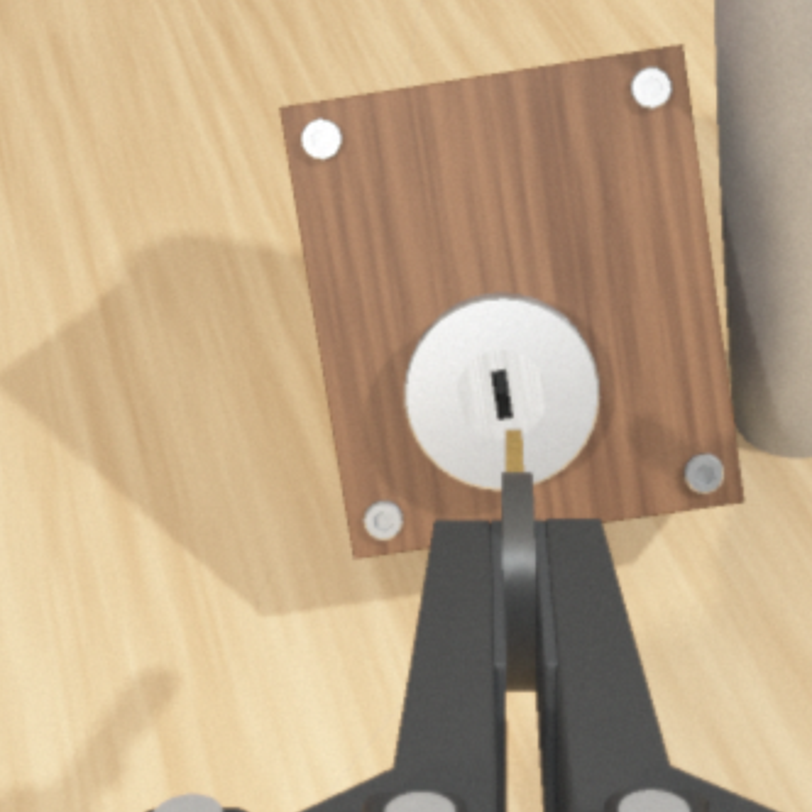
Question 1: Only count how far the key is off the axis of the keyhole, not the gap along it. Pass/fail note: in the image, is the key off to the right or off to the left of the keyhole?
Off to the right
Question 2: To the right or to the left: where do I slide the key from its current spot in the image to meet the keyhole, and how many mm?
To the left, 1.3 mm
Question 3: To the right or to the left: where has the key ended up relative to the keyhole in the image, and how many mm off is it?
To the right, 1.3 mm
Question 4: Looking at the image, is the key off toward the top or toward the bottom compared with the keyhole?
It's off toward the bottom of the image.
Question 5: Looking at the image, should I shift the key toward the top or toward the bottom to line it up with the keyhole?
Shift it toward the top of the image.
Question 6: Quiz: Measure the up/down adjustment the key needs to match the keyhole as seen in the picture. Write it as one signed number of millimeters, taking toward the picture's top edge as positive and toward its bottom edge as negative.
+0.8 mm
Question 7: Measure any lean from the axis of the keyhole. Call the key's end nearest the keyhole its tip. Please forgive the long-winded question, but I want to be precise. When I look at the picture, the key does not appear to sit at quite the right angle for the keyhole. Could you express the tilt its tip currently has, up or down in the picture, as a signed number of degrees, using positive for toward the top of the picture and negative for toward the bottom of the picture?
+10.2°
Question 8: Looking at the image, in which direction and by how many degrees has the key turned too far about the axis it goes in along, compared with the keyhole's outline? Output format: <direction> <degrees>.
clockwise 8.1
